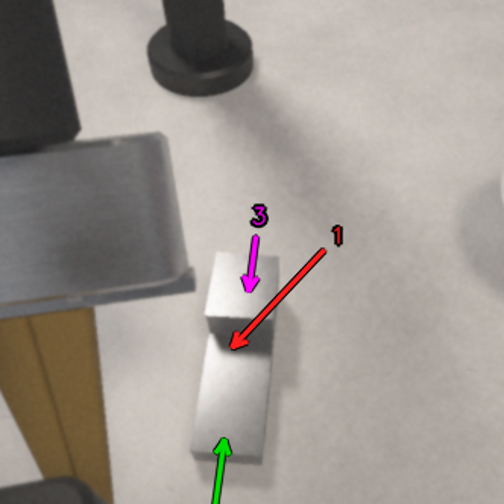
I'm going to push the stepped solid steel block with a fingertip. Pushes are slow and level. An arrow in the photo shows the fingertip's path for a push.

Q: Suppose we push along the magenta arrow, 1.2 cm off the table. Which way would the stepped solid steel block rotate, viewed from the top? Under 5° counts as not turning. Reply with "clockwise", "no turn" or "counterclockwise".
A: no turn
